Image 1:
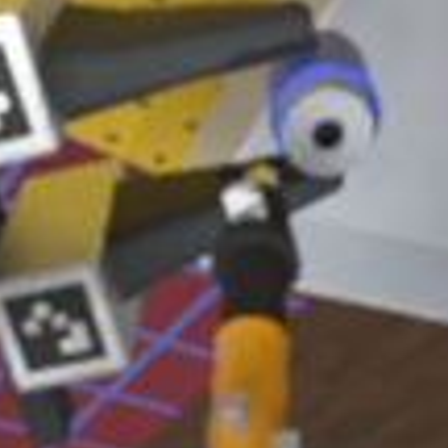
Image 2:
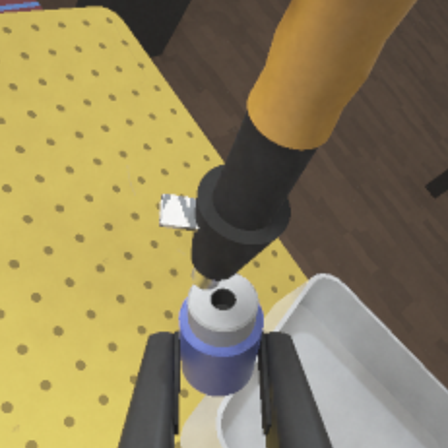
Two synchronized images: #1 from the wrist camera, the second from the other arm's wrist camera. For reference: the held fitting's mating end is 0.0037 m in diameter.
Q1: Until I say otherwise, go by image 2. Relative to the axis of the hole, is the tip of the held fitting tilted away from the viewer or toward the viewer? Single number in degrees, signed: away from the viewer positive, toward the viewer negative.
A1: 5
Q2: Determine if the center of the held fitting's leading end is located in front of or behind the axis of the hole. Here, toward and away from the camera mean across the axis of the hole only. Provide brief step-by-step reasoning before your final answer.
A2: Image 2: tip at (205, 277), hole at (223, 299)
Image 1: tip at (260, 178), hole at (328, 134)
Let g be the gap along the axis, d the offset away from image 2's camera, and s the offset to the right in image 2
s ≈ -2.7 mm
In image 2 it looks 2.5 mm out along the axis: 0.53 g + 0.85 d + 0.02 s = 2.5
In image 1 it looks -8.4 mm across the axis (right is positive): 1.0 d - 0.06 s = -8.4
Solving: g = 18.6 mm, d = -8.6 mm
So: in front
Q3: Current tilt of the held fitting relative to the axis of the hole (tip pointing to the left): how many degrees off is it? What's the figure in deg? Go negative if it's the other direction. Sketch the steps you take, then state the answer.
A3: Tip at (205, 277)
30 mm back along its center line: (303, 89)
If it were straight, that would be at (212, 54)
The difference has a component of 92.4 px to the right
At about 13.35 px/mm, that's 92.4 / 13.35 = 6.9 mm
Its tail end leans asin(6.9 / 30) = 13° that way, so its tip points to the left
So: 13
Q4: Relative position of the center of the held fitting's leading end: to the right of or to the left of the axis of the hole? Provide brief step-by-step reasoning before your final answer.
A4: Tip at (205, 277), hole at (223, 299)
Gap along the axis ≈ 18.5 mm
Pushed straight in, it lands at (203, 345)
Its miss has a component of 17.0 px to the left
Scale that way ≈ 6.38 px/mm
Offset = 17.0 / 6.38 = 2.7 mm
So: left
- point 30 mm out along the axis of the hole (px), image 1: (345, 229)
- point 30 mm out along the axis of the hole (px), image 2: (235, 159)
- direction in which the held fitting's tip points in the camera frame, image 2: [-0.22, 0.41, 0.88]
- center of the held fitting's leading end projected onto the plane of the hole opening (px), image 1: (258, 125)
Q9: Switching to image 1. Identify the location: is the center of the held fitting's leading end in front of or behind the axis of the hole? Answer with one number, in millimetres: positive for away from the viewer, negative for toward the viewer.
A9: -2.4
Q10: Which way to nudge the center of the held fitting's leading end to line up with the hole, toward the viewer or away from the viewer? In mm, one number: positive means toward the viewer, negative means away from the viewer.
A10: -2.4
